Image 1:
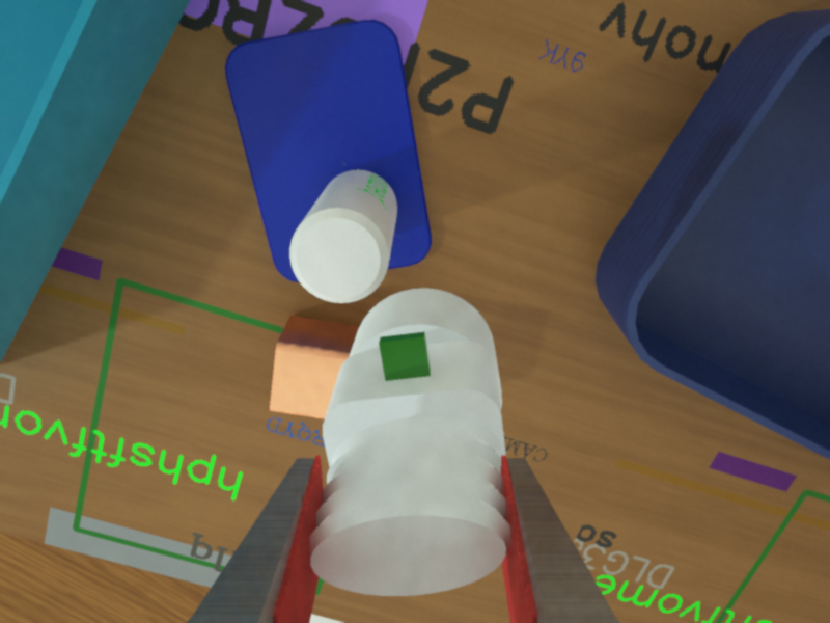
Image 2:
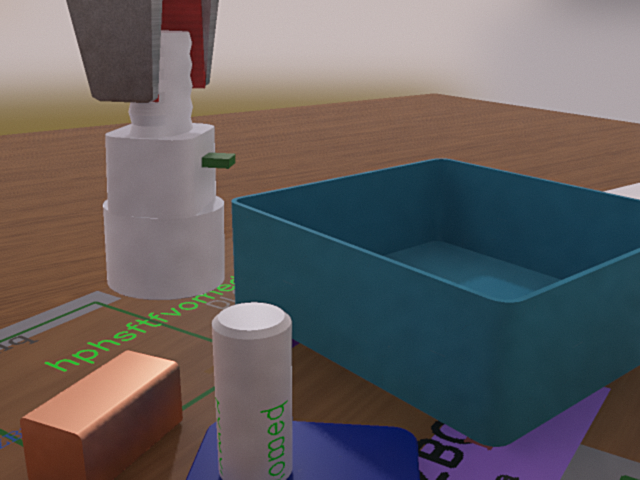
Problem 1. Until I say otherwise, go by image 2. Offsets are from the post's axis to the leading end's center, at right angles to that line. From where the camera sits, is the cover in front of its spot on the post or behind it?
in front
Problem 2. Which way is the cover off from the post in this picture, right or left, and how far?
Left, 24.0 mm
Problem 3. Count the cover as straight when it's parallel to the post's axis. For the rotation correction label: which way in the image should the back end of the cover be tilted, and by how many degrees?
Left, 1.9°
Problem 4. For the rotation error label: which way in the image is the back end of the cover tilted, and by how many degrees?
Right, 1.9°
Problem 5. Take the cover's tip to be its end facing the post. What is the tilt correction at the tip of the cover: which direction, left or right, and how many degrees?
Right, 1.9°
